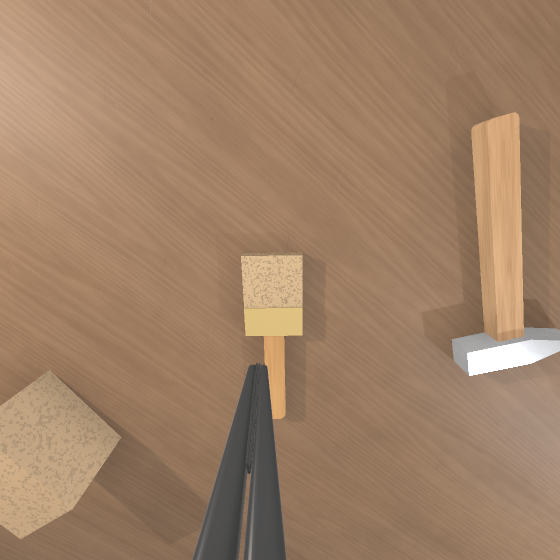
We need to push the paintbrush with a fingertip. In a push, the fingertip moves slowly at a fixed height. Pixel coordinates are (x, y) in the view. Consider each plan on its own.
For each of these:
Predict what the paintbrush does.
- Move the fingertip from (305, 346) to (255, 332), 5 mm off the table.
It slides, and turns clockwise by about 25° (seen from above).
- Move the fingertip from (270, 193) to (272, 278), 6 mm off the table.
It slides along with almost no turn.
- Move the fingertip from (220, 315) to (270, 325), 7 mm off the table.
It slides along with almost no turn.
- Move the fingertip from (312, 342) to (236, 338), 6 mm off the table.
It slides, and turns clockwise by about 35° (seen from above).
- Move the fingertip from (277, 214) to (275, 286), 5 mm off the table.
It slides along with almost no turn.
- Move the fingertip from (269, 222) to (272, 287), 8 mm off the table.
It slides along with almost no turn.
